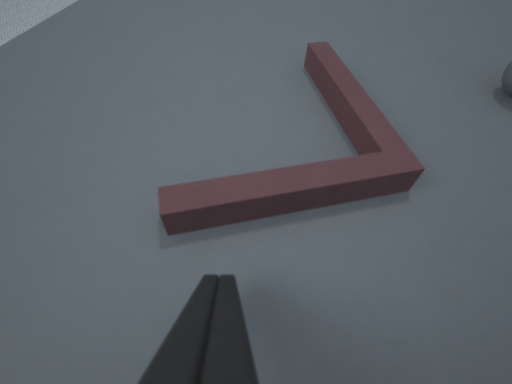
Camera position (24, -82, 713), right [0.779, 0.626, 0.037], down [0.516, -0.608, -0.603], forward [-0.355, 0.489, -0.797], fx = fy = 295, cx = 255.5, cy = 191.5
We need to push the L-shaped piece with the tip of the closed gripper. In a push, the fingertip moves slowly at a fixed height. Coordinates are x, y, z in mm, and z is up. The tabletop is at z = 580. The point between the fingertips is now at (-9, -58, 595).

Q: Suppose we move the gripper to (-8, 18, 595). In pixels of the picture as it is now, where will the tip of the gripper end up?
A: (320, 179)

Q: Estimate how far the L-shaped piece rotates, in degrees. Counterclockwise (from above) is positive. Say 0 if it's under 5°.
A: 0
